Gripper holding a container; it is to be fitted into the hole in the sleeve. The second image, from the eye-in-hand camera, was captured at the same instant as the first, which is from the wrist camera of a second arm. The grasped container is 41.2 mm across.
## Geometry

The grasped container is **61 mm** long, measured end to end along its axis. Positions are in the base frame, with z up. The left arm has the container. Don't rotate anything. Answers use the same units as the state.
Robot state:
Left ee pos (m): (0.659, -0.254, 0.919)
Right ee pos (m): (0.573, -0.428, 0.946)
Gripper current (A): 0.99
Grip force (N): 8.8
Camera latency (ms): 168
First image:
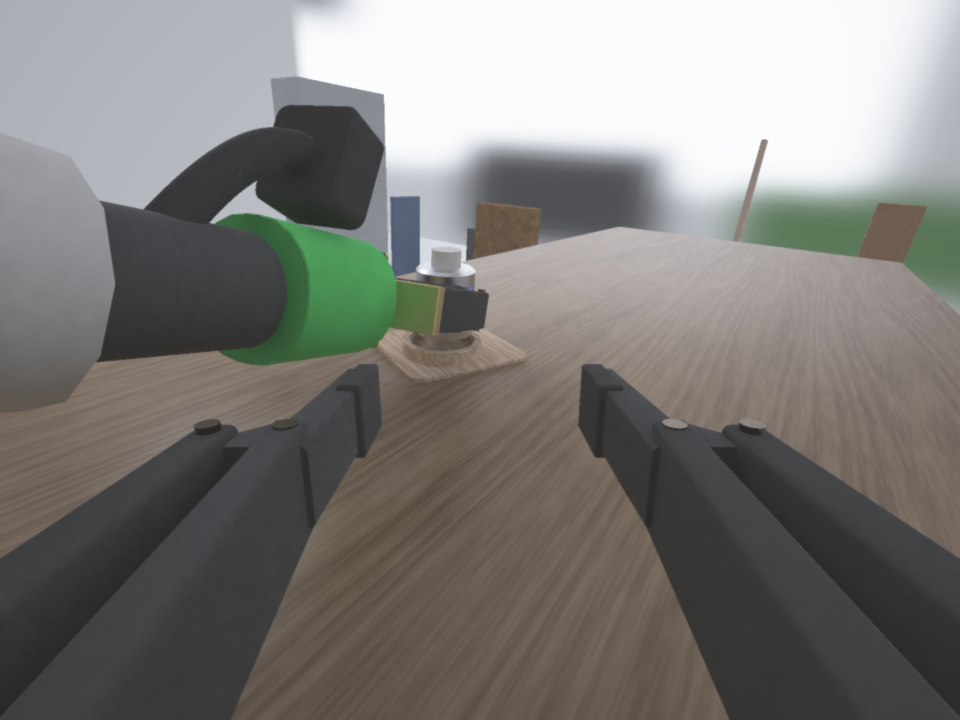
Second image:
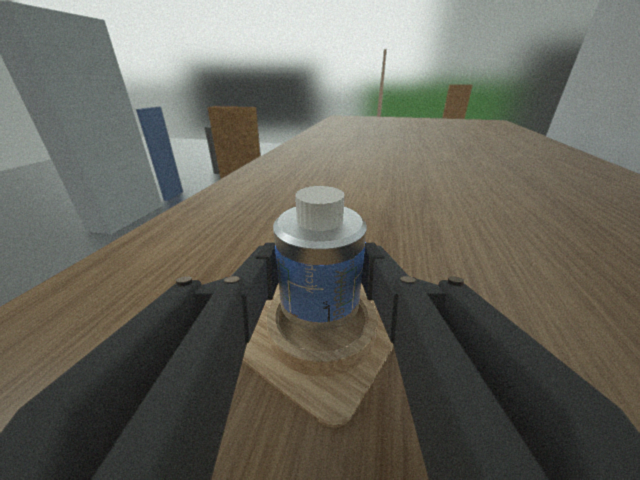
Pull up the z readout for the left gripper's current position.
0.919 m

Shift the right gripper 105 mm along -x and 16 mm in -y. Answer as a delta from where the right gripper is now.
(-0.105, -0.016, 0.000)

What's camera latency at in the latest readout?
168 ms
